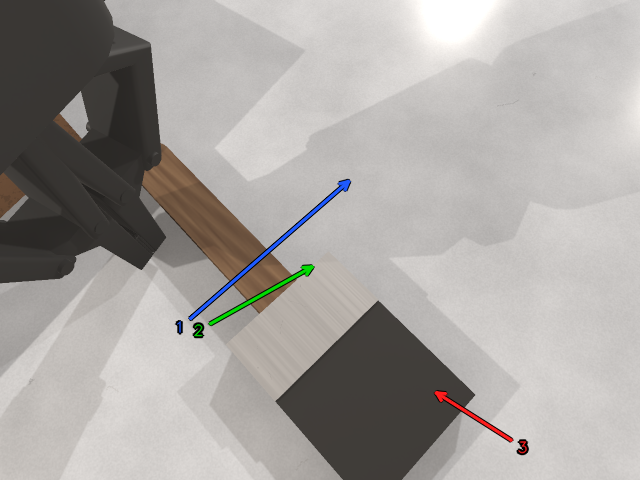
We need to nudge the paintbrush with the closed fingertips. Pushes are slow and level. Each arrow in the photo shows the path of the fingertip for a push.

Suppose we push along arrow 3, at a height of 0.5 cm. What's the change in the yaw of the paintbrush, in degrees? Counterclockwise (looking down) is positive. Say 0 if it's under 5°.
0
